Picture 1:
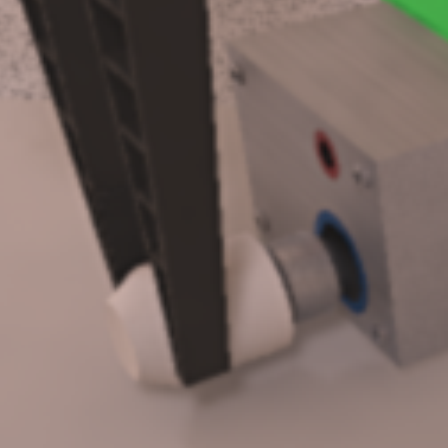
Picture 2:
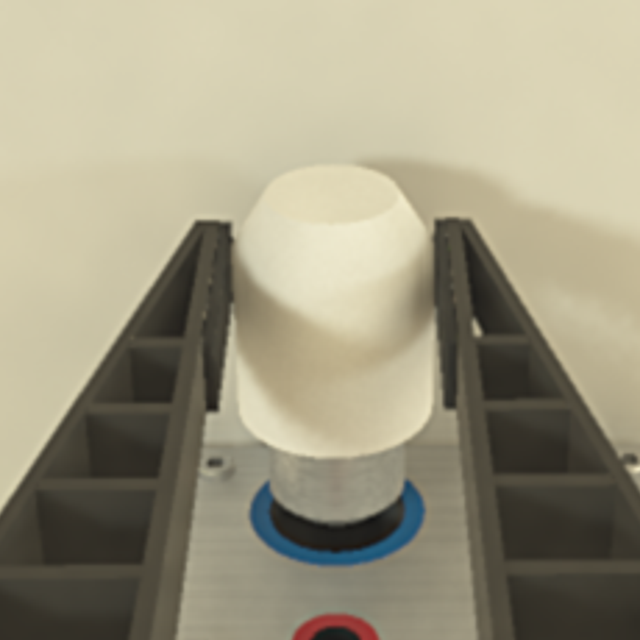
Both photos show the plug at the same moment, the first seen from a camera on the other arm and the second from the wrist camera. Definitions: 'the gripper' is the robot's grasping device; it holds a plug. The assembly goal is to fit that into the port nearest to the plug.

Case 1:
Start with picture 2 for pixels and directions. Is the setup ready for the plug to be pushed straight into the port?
Yes. It's lined up and straight, so slide it straight in.
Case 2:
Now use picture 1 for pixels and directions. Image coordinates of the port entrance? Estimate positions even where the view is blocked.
(341, 262)
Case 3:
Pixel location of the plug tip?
(331, 266)
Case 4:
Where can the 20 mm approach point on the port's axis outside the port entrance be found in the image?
(246, 296)
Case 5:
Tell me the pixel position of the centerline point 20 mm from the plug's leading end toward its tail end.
(235, 300)
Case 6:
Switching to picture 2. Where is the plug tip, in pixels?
(337, 495)
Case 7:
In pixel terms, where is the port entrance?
(337, 510)
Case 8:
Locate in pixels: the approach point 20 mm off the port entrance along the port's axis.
(334, 375)
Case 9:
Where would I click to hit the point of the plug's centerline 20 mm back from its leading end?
(334, 359)
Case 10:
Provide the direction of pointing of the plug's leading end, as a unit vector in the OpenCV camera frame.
[0.00, 0.88, 0.48]
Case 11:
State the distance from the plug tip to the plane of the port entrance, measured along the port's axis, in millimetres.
2.2
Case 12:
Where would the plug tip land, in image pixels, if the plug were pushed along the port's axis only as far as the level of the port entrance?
(337, 509)
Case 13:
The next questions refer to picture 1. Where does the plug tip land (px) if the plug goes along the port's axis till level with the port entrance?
(341, 262)
